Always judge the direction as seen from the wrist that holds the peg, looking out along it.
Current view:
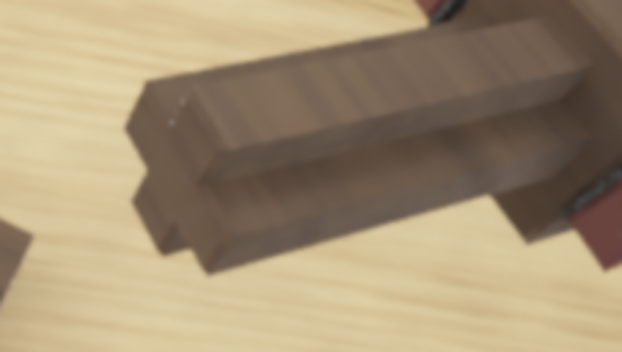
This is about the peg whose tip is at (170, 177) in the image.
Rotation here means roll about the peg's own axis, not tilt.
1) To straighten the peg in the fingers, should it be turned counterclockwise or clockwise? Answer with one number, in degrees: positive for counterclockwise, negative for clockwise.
4
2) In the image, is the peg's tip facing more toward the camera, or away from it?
Toward
